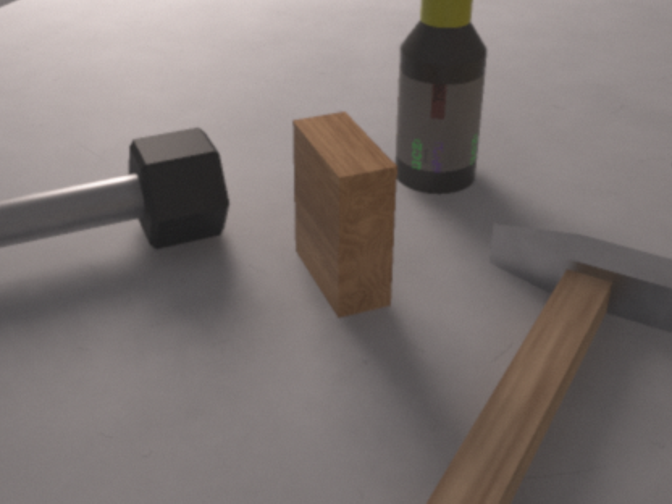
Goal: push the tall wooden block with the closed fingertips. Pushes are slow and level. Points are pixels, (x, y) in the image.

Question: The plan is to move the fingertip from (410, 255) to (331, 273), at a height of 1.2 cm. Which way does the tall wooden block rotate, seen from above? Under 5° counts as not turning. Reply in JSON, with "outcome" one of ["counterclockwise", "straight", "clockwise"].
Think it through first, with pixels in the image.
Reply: In the image, it goes mostly left.
The center of mass is at (341, 212). Projected to the push's height, it's at (341, 257).
The push's line passes below the center of mass.
Pushing left, below the center of mass, turns it clockwise.
Answer: {"outcome": "clockwise"}
